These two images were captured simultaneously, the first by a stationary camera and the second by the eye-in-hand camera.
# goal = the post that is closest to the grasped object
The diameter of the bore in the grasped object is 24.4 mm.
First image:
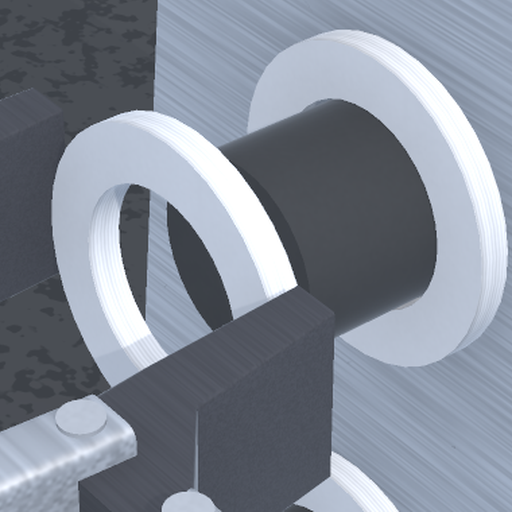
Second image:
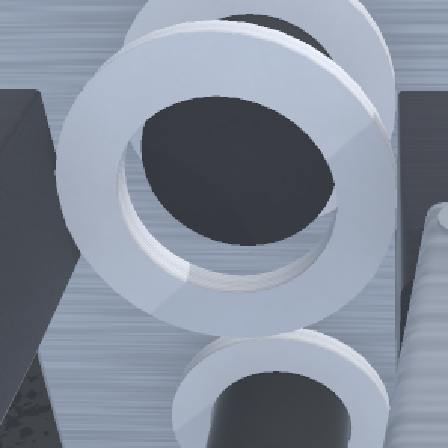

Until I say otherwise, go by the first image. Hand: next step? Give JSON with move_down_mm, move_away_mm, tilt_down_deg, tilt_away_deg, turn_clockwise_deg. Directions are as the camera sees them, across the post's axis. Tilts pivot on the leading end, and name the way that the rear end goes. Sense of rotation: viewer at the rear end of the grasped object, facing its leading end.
{"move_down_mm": 0.0, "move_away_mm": 0.0, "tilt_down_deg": 0, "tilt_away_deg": 0, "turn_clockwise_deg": 0}
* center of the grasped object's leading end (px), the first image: (190, 281)
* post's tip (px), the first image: (236, 260)
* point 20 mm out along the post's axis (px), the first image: (83, 329)
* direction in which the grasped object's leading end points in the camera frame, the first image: [0.78, -0.33, 0.53]
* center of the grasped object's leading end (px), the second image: (232, 184)
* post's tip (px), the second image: (239, 161)
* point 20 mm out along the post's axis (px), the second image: (213, 247)
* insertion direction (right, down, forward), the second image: [0.03, -0.59, 0.81]
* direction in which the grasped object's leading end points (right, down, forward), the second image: [0.03, -0.59, 0.81]
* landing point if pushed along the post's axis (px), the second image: (239, 161)
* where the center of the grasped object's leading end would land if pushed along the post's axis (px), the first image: (236, 260)
